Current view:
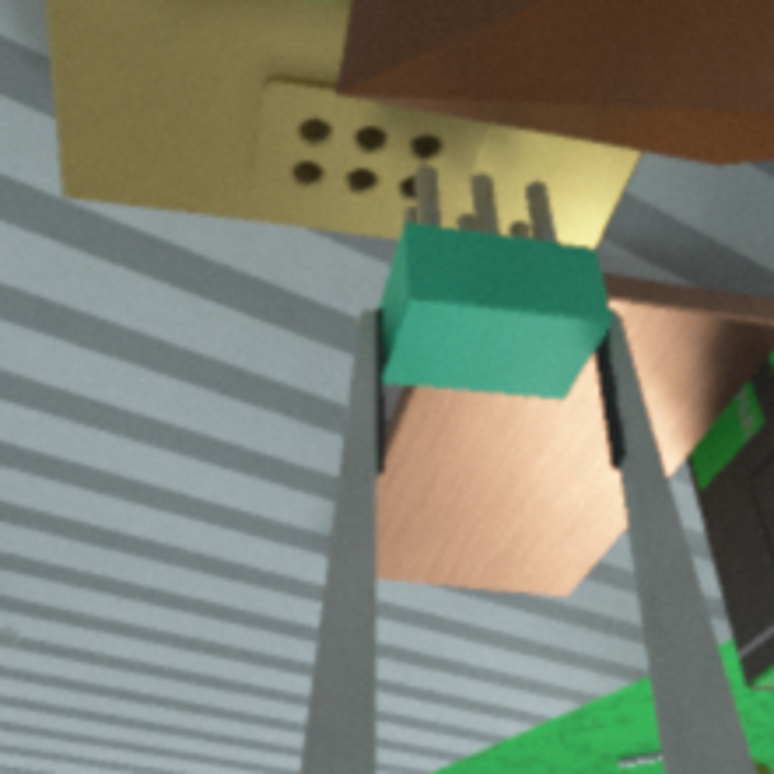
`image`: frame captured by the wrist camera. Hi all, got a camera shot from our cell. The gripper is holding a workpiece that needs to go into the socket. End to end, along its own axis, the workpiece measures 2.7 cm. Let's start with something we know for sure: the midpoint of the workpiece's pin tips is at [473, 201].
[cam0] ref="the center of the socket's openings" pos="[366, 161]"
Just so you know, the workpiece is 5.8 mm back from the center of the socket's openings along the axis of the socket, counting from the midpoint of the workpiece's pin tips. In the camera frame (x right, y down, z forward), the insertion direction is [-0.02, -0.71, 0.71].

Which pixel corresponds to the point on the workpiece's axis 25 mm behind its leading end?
[491, 340]
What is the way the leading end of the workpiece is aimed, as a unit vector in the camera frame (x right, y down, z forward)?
[-0.03, -0.71, 0.70]
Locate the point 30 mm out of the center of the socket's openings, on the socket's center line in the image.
[363, 322]
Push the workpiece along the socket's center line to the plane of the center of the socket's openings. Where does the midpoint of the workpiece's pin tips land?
[471, 174]
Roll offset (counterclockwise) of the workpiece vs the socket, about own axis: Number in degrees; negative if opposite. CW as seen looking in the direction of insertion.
-1
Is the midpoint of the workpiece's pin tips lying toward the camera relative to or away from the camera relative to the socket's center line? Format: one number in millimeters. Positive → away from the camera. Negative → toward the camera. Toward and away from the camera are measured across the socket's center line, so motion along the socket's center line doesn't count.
3.5
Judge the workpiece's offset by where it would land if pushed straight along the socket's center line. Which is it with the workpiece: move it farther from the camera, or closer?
Move it closer to the camera, 3.5 mm.
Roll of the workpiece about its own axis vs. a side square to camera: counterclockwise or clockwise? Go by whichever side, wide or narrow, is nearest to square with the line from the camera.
Clockwise
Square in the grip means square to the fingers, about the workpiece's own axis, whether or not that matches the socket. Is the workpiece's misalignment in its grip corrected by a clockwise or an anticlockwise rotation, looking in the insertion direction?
Anticlockwise
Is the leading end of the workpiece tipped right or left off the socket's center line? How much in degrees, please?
Left, 1°
